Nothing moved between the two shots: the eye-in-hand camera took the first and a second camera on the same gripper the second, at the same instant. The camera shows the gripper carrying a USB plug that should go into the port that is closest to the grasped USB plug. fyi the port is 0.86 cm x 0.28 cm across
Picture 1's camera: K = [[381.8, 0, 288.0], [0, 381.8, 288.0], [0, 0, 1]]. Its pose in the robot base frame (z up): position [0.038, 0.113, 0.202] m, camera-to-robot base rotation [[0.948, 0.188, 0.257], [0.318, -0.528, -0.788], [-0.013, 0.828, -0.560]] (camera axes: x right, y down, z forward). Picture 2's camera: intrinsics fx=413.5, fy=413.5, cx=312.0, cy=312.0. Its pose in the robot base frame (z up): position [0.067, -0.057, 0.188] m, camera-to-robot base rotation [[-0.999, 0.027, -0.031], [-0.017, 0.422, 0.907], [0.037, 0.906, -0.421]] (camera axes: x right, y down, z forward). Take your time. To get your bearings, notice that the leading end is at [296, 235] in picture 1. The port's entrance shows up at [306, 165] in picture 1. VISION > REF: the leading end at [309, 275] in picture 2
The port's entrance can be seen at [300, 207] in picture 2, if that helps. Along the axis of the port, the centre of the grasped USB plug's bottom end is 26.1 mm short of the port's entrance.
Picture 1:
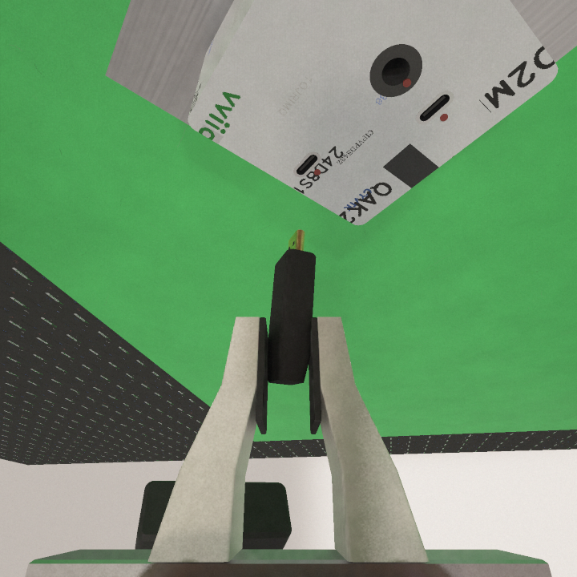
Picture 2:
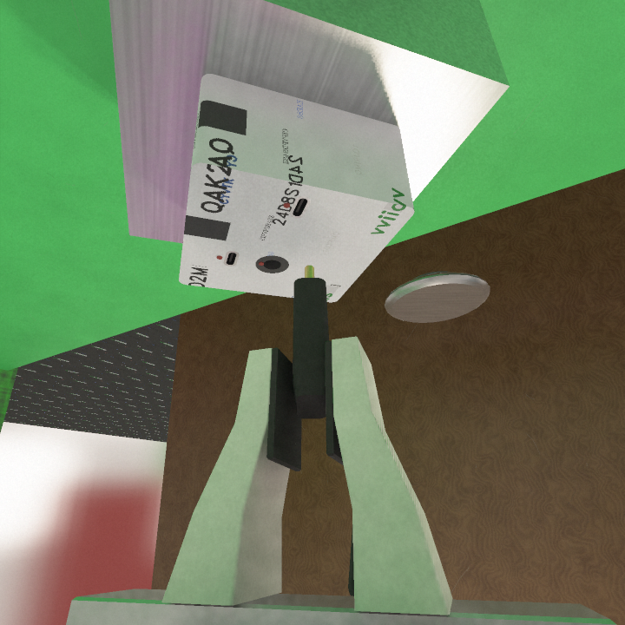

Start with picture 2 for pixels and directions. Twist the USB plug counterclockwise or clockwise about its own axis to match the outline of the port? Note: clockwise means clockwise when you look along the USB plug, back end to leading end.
Clockwise
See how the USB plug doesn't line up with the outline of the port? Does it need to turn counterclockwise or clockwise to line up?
clockwise
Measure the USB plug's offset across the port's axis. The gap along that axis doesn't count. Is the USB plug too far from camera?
No
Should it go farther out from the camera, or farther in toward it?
Farther out from the camera, 4 mm.
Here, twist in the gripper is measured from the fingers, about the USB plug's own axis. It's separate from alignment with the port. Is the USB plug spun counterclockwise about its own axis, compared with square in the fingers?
No
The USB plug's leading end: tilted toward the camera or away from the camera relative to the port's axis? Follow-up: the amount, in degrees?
Away, 15 degrees
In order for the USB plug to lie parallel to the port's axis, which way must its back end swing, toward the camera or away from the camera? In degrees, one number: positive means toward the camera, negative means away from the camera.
-15
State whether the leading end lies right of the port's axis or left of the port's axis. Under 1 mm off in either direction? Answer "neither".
Right
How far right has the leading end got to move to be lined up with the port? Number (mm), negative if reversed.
-2
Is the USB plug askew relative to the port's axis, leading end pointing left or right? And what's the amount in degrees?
Right, 1 degree
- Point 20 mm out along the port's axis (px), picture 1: [307, 212]
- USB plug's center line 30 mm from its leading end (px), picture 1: [288, 345]
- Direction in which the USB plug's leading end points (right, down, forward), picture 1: [0.08, -0.94, 0.33]
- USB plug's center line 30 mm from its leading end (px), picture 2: [311, 370]
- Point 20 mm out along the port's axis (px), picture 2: [301, 263]
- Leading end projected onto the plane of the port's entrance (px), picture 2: [306, 199]
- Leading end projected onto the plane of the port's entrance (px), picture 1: [296, 172]
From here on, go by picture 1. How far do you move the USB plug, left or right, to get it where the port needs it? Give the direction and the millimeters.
3 mm right
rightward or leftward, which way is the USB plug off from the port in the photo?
leftward
